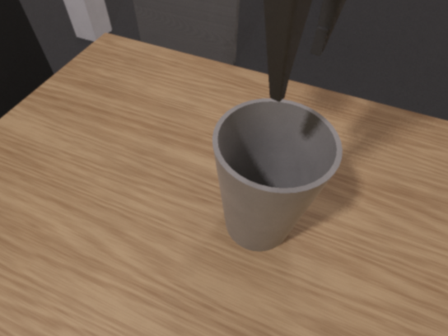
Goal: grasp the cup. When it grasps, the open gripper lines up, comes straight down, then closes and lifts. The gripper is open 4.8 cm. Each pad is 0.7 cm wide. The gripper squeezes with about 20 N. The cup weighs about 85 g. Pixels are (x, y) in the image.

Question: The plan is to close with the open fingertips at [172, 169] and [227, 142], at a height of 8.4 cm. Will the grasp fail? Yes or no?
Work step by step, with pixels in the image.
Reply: Way in: a finger hits the cup at [228, 112].
Answer: Yes
